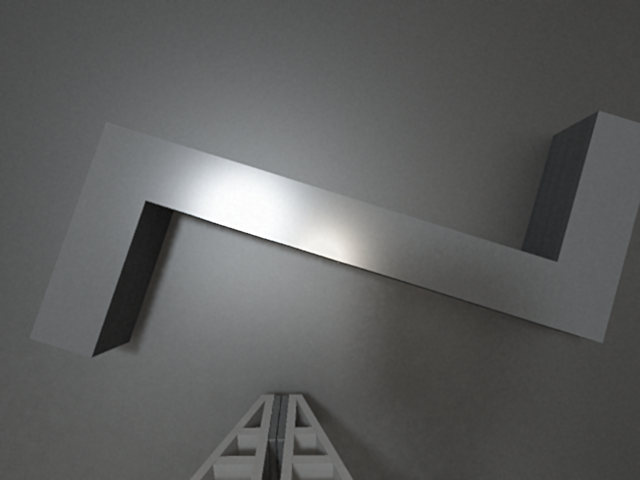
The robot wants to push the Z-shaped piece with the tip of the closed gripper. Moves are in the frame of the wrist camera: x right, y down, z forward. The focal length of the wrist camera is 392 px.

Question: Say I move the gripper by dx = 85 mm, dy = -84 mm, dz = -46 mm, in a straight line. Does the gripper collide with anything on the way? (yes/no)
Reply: no

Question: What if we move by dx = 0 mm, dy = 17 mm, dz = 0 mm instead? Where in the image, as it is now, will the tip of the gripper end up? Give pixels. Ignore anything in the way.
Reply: [282, 464]
